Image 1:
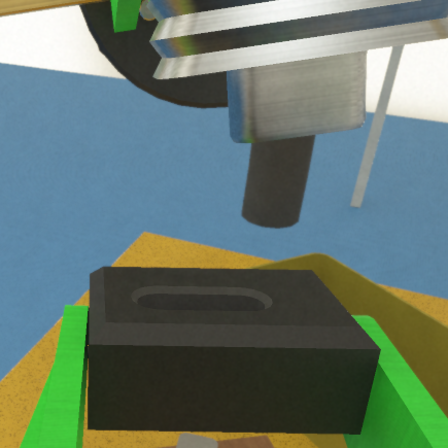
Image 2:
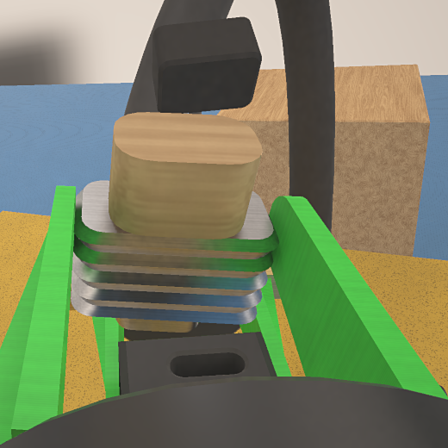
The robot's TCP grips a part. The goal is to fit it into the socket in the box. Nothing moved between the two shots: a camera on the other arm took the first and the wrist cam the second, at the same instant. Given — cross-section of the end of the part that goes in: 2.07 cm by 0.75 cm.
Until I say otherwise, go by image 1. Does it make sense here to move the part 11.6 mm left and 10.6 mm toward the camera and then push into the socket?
No. Swing the part's back end 9° right, pivoting on its tip. Then make that move, and push it straight in.
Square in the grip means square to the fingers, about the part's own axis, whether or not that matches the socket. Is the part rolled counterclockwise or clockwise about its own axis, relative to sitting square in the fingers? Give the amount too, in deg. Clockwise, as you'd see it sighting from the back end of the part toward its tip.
0°
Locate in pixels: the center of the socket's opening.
(201, 298)
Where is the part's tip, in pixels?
(296, 133)
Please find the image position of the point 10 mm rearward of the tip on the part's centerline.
(295, 66)
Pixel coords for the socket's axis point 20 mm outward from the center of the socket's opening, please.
(213, 175)
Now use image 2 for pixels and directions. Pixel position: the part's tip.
(155, 320)
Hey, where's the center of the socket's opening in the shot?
(207, 362)
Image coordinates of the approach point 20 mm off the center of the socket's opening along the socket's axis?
(206, 310)
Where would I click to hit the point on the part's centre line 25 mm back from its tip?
(168, 243)
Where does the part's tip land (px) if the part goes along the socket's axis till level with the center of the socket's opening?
(160, 387)
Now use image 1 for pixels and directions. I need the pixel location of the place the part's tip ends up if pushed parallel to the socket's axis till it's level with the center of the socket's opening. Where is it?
(274, 282)
